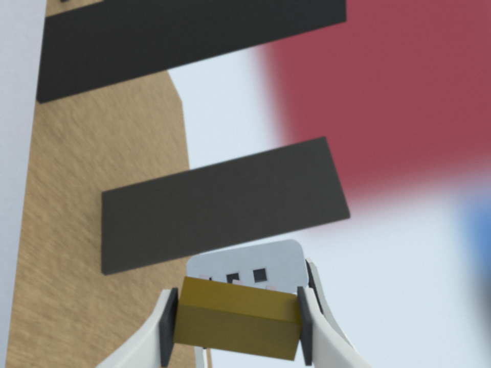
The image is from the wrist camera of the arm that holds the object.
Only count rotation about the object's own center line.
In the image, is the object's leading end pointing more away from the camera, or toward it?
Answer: Away

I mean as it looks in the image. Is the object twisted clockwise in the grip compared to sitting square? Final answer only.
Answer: Yes

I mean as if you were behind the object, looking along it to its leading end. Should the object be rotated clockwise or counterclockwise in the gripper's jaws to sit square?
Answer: Counterclockwise

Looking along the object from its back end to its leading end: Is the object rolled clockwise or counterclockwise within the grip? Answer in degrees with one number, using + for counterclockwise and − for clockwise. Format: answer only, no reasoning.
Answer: -12

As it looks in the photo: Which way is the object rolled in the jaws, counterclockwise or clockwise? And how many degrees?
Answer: Clockwise, 12°
